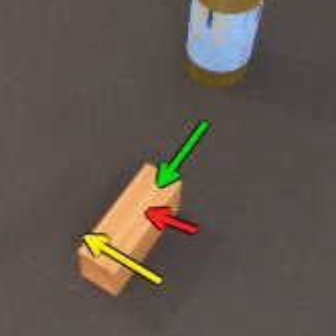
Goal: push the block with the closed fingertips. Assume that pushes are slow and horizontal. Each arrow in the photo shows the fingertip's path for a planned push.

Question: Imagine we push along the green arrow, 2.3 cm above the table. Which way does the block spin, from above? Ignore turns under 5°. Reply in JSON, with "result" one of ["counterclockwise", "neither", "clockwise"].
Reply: {"result": "neither"}
